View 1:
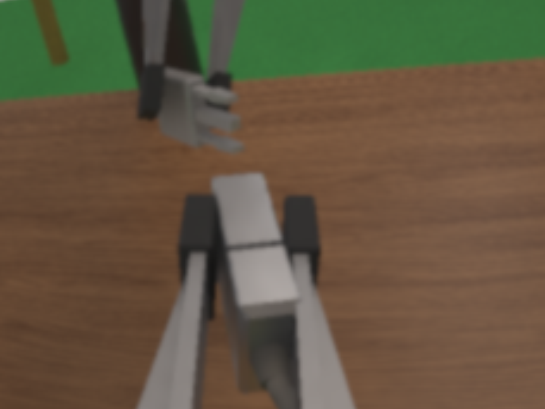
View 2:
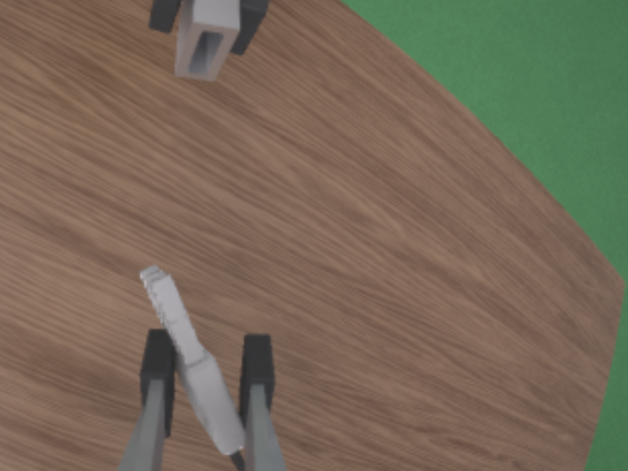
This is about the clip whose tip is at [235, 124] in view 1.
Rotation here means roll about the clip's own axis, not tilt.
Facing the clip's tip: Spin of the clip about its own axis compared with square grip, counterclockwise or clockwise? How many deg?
19° counterclockwise

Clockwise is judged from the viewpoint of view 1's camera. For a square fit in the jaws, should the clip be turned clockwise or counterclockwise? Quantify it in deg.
19° clockwise

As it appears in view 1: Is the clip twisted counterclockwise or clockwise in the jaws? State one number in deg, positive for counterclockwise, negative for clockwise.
+19

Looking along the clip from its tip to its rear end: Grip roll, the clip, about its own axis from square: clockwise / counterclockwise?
Counterclockwise
